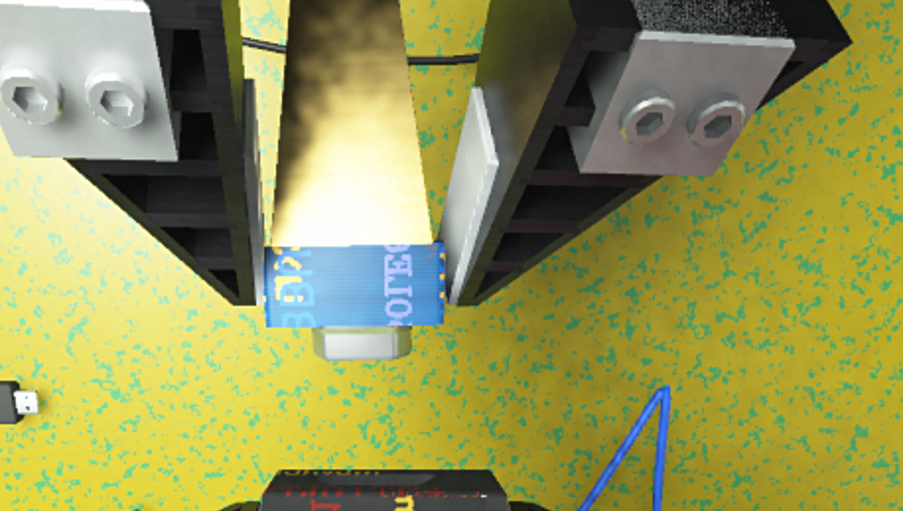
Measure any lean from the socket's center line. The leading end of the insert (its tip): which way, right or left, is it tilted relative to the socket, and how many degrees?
Right, 2°
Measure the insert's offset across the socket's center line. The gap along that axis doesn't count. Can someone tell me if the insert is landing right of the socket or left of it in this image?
It's landing left of it.
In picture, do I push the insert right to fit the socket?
Yes
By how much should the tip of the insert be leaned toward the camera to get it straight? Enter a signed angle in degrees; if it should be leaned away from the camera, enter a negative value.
7°
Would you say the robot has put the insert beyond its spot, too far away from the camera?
Yes
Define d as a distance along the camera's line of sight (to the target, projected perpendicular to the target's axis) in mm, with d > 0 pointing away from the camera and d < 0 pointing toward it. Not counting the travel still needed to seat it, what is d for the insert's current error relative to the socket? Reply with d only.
17.4
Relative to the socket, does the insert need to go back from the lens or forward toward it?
Forward toward the lens, 17.4 mm.
